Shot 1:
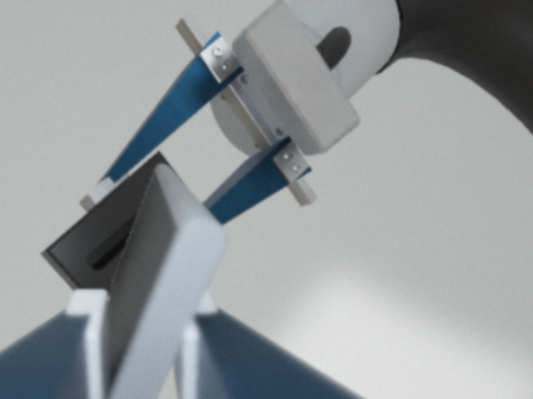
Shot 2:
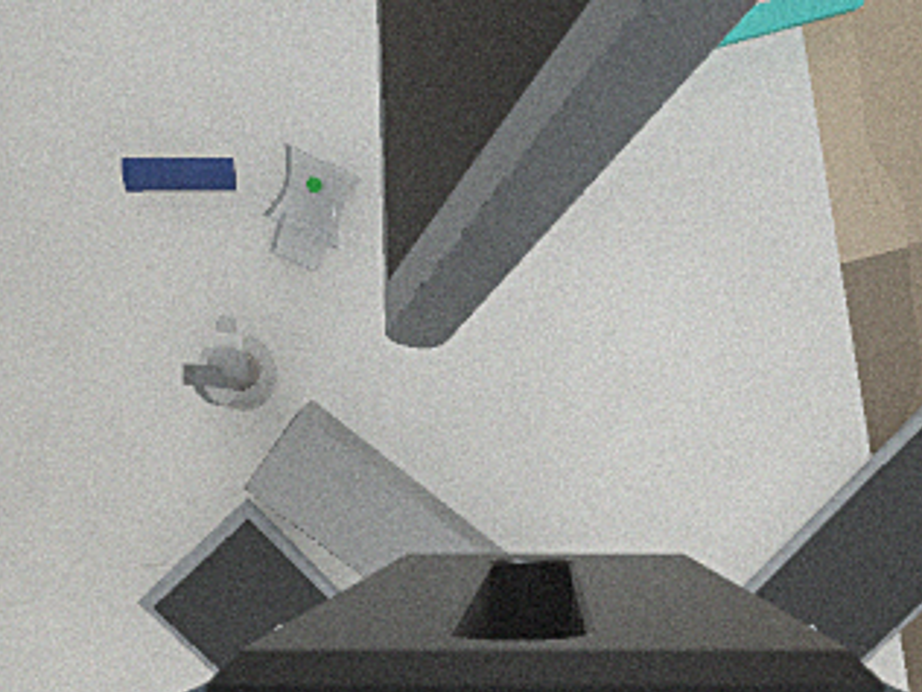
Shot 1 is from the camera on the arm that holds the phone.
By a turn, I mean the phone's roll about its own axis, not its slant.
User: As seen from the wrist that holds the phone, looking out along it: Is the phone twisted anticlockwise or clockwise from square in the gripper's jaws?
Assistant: clockwise
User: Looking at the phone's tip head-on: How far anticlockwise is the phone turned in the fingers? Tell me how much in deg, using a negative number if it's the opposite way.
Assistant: 22
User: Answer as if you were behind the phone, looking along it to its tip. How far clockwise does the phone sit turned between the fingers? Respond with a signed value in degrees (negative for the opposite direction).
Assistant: 22
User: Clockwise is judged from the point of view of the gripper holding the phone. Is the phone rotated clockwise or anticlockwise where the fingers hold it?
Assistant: clockwise
